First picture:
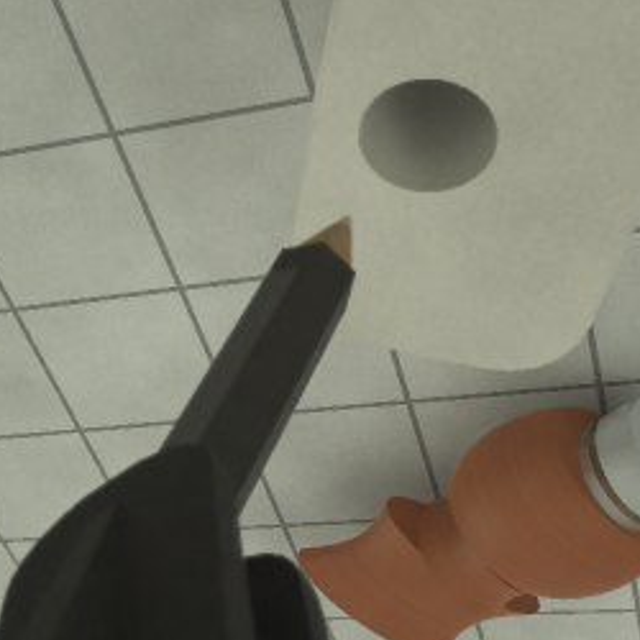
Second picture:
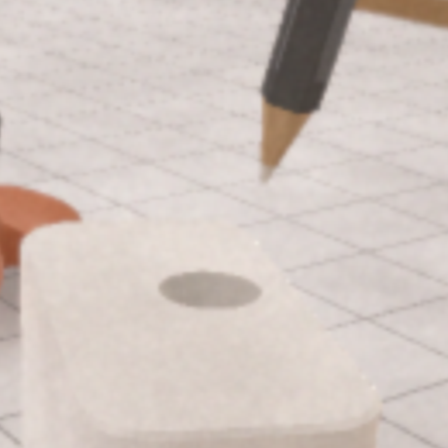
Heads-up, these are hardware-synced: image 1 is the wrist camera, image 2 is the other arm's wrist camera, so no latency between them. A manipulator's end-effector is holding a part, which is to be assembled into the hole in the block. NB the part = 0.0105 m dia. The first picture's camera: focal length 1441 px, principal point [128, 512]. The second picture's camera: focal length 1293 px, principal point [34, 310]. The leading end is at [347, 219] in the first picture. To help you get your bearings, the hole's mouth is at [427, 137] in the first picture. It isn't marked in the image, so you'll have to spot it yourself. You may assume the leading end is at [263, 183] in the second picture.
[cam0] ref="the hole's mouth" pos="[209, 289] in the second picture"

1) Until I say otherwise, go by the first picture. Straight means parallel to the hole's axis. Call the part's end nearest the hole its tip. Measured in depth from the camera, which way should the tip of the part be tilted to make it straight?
Toward the camera
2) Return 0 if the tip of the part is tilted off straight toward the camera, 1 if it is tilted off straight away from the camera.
1
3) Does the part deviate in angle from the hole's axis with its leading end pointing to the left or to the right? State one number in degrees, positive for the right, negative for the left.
9
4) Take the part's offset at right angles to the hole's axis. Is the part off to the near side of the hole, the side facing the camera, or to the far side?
near
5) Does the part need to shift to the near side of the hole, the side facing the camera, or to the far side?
far
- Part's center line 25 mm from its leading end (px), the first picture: [290, 321]
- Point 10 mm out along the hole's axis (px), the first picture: [420, 185]
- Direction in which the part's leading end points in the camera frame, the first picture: [0.37, -0.60, 0.71]
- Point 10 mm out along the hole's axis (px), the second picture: [212, 236]
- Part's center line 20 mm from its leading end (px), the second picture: [297, 75]
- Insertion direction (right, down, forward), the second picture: [0.00, 0.92, 0.38]
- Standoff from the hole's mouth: 19.5 mm
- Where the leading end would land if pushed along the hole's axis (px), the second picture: [255, 288]
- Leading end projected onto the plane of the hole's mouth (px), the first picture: [366, 124]
